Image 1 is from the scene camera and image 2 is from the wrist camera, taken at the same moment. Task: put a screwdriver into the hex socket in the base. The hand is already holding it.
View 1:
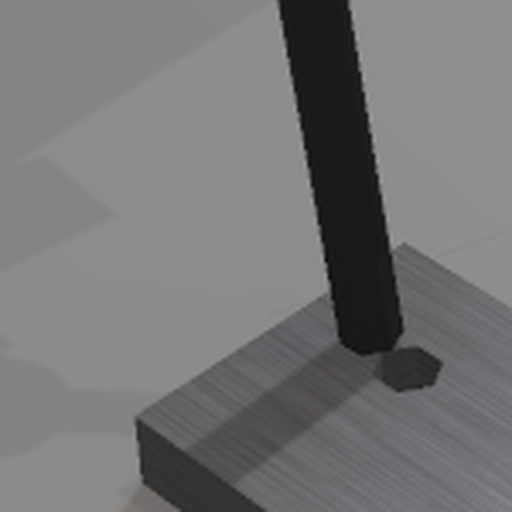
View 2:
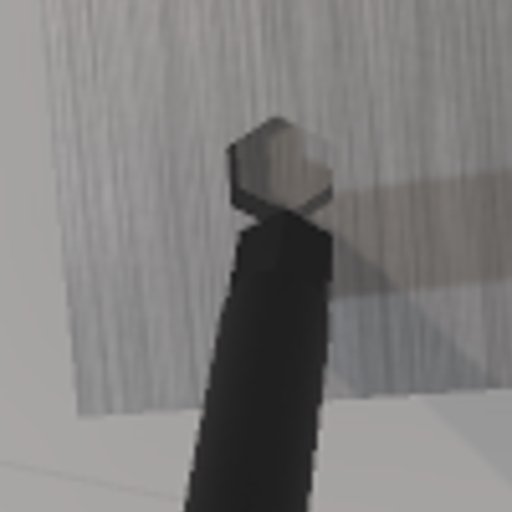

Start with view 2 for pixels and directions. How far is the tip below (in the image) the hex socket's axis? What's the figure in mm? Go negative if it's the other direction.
4.5

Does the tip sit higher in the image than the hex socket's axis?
No

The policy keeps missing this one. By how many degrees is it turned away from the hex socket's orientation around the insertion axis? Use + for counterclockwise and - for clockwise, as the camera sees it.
-6°

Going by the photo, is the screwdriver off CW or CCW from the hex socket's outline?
It's off 6° CW.

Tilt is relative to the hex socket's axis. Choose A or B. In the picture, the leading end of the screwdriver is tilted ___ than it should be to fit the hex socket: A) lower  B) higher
B

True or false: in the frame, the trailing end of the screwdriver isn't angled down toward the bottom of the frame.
False
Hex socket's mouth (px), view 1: (407, 369)
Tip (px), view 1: (372, 340)
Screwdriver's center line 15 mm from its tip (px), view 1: (347, 197)
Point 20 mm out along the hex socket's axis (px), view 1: (402, 193)
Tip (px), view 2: (285, 255)
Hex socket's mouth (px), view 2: (280, 174)
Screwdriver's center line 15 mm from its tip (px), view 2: (270, 357)
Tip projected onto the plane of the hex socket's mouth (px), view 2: (286, 253)
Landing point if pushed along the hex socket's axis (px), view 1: (372, 346)
